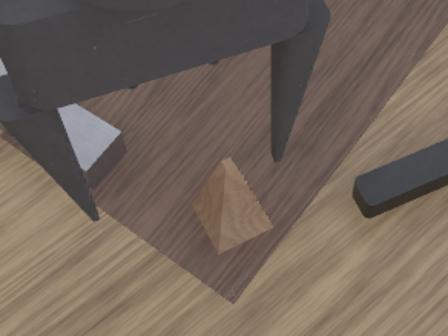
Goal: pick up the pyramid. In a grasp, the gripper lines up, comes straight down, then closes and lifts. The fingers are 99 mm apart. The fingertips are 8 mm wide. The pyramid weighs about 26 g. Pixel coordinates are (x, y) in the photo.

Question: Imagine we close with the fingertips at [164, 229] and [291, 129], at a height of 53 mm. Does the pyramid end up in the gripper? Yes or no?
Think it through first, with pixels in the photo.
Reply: Way in: clear.
The fingers overlap it by 19 mm from their tips.
Width at the pads: 15 mm
Once gripped, the pads press on it about 20° from head-on.
Weight: about 26 g
Center of mass: [231, 201], 0 mm horizontally from the middle of where it's gripped
The pads can hold that.
Answer: Yes
